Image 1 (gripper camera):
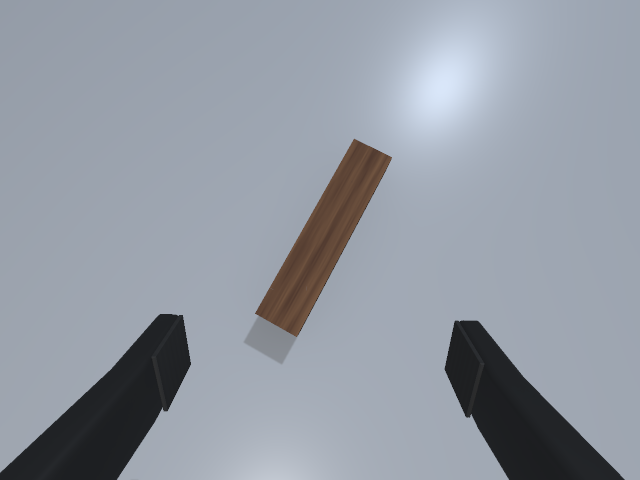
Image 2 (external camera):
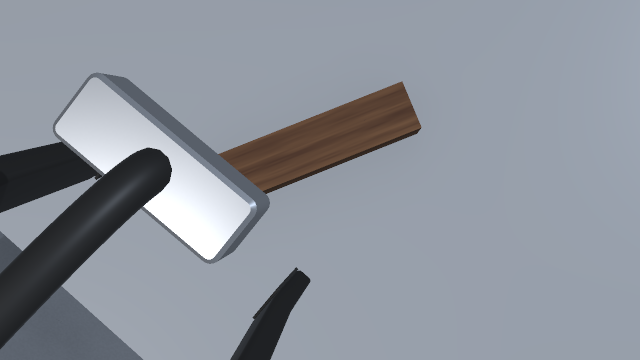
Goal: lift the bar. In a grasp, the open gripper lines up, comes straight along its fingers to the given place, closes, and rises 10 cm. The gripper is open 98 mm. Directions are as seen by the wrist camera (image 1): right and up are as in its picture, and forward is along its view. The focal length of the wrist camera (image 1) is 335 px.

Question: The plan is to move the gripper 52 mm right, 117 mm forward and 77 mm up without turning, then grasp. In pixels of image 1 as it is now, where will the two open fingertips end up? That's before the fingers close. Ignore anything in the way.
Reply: (323, 184) and (458, 187)

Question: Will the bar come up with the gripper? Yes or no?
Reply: No

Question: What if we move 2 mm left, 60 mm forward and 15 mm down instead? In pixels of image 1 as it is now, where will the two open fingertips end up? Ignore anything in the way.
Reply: (226, 335) and (402, 338)

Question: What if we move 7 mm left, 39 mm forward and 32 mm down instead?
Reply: (204, 381) and (403, 385)

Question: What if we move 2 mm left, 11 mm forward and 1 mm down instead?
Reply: (193, 333) and (433, 338)

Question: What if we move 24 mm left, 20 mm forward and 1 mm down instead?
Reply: (151, 328) and (376, 333)

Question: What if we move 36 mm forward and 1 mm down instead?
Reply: (216, 320) and (420, 325)

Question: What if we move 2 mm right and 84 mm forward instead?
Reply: (243, 299) and (399, 303)

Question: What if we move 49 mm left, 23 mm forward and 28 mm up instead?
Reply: (98, 262) and (318, 266)
